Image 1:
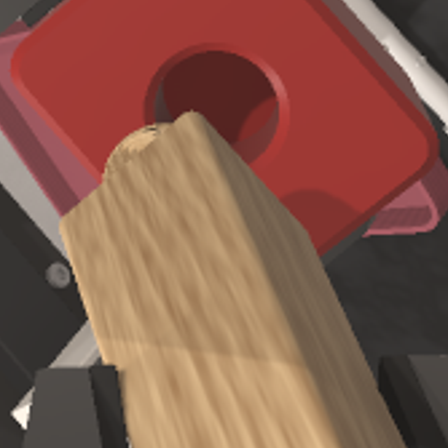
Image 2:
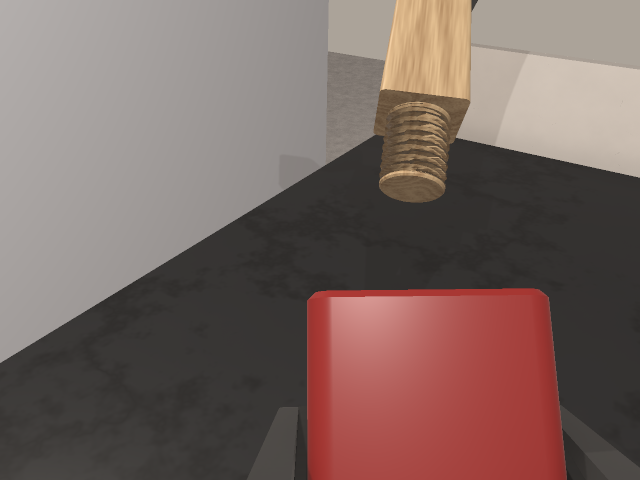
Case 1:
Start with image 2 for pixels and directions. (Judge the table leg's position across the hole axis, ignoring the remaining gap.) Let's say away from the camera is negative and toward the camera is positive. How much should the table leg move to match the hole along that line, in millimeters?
-6.6 mm
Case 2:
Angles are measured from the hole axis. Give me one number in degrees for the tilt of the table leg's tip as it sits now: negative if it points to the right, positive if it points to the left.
+7.7°
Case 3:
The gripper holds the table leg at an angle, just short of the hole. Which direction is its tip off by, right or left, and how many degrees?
Left, 7.7 degrees
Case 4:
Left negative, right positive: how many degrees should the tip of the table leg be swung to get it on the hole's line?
7.7°
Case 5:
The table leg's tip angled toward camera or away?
toward
